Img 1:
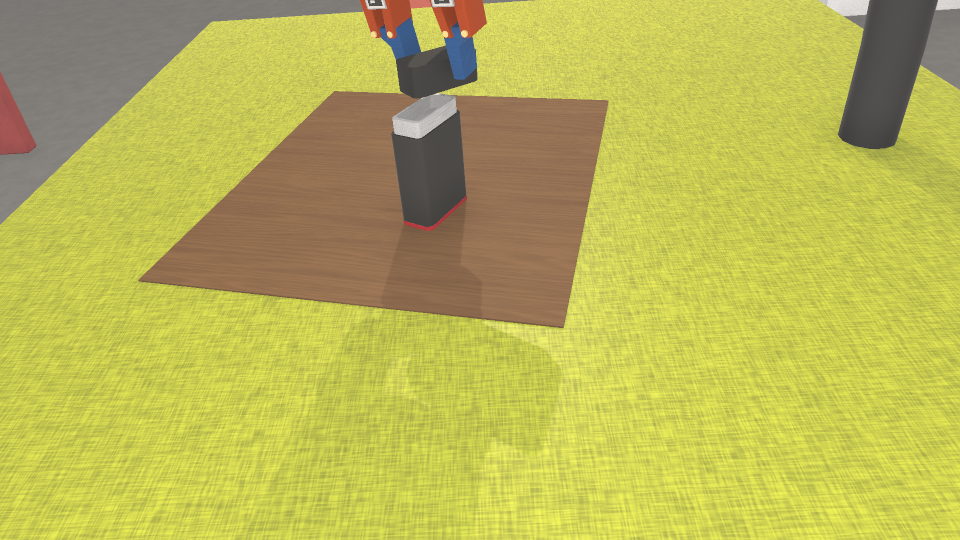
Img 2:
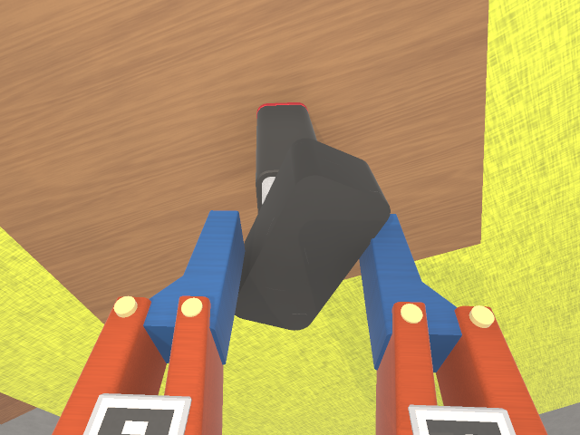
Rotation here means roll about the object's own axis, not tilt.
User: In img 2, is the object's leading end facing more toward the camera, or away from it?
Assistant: Away
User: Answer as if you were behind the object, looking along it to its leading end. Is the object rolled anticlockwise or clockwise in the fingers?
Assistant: Clockwise
